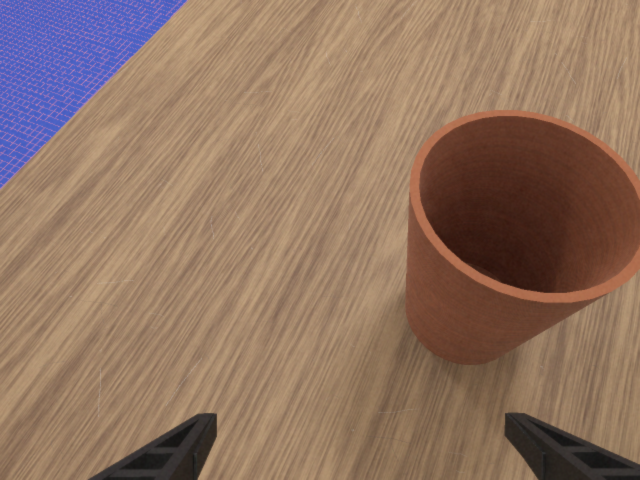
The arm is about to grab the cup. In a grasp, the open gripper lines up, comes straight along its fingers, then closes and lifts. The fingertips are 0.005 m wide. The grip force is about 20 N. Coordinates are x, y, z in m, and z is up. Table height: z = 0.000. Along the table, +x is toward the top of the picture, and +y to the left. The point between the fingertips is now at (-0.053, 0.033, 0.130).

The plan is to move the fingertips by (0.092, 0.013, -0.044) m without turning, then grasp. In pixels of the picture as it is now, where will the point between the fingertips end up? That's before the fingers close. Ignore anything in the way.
(311, 210)

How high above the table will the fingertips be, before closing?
0.086 m

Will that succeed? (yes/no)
no

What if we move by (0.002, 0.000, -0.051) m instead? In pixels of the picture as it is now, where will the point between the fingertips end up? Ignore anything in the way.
(349, 454)

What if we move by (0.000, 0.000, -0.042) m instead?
(351, 455)

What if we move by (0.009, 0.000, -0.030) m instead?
(352, 414)

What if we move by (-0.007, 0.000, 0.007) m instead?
(364, 450)
